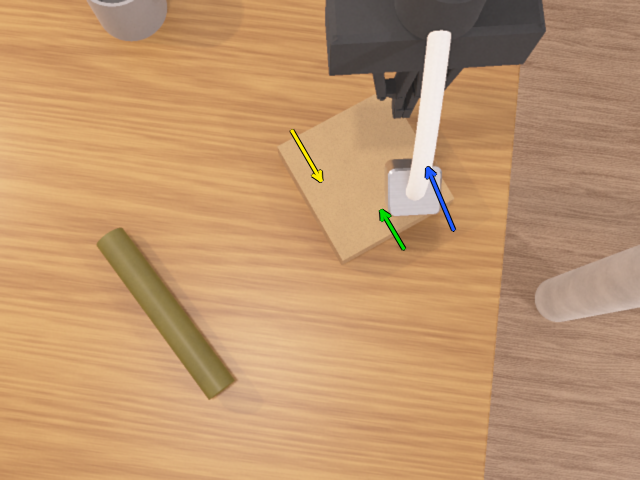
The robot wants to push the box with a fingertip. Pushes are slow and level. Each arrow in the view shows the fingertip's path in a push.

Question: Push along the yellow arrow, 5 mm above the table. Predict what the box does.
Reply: It slides, and turns counterclockwise by about 20° (seen from above).
